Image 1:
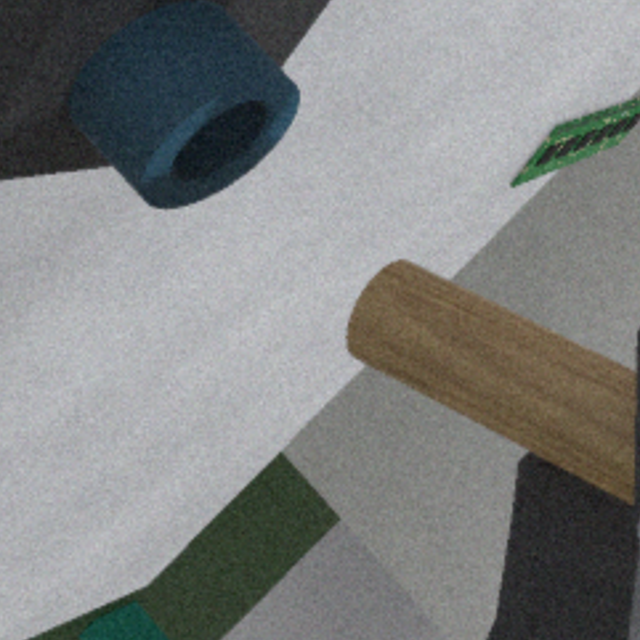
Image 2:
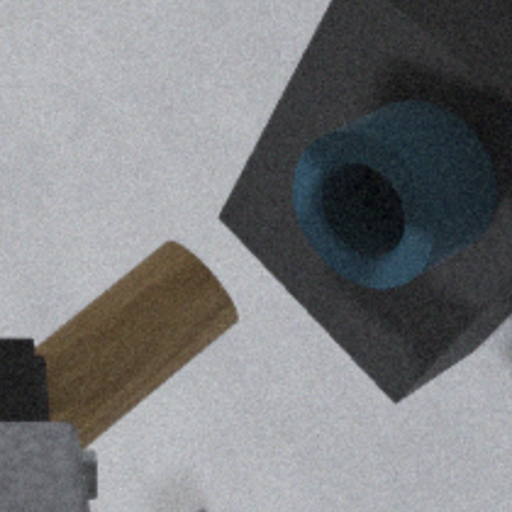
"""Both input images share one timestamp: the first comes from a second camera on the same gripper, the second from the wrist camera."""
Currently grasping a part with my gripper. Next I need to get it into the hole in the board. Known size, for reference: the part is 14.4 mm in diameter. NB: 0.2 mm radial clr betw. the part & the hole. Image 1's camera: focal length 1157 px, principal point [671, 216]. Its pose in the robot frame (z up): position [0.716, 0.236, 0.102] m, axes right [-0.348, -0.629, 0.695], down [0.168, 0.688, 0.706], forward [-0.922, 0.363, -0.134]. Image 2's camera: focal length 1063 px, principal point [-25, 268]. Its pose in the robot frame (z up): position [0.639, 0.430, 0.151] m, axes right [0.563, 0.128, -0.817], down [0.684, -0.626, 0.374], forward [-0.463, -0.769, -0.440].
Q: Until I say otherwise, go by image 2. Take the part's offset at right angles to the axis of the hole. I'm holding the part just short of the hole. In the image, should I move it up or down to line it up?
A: down
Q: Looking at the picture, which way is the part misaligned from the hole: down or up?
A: Up
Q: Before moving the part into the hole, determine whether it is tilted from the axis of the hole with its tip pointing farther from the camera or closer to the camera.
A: closer
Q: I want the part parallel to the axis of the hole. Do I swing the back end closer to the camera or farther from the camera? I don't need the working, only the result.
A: closer
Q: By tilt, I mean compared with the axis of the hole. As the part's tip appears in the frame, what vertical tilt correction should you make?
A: Tip tilted down
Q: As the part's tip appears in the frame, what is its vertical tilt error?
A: Tip tilted up
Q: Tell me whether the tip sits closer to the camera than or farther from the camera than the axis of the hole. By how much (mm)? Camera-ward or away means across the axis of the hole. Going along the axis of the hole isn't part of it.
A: 0.2 mm farther
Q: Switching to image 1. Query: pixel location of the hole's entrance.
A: [224, 144]
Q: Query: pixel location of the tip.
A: [383, 309]
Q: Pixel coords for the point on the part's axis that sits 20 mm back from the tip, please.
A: [510, 374]
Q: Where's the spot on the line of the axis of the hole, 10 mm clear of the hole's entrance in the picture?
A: [272, 197]
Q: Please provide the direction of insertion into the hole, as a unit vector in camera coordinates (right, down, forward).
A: [-0.70, -0.71, 0.13]
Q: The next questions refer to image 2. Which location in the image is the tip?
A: [200, 282]
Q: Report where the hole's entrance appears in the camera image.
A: [358, 211]
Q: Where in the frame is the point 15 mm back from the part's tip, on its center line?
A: [115, 351]
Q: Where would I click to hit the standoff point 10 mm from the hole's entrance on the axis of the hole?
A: [312, 235]
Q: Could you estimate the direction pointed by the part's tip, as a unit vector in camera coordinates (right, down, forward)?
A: [0.78, -0.62, 0.12]
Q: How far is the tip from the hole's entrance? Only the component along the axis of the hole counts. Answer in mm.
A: 30.9 mm
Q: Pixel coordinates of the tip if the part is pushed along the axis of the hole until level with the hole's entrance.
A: [352, 202]
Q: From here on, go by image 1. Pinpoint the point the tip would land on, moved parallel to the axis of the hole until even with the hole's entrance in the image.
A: [230, 145]
